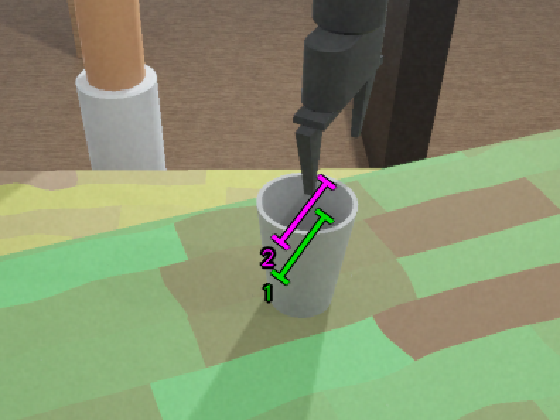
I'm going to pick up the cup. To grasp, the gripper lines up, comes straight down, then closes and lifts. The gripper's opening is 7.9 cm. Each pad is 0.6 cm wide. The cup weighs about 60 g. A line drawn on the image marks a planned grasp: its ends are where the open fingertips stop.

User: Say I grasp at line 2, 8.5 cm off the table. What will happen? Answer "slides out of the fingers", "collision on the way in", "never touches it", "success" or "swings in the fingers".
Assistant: success
